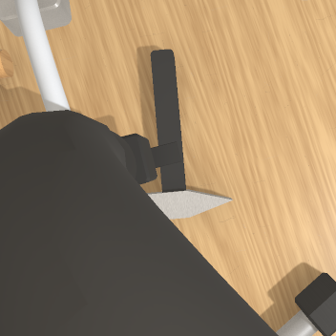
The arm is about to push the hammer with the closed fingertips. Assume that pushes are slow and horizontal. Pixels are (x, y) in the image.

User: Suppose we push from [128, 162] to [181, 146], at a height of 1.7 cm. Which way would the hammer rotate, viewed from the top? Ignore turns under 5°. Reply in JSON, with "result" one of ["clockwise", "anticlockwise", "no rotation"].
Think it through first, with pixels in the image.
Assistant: In the image, it goes mostly right.
The center of mass is at [171, 197].
The push's line passes above the center of mass.
Pushing right, above the center of mass, turns it clockwise.
Answer: {"result": "clockwise"}
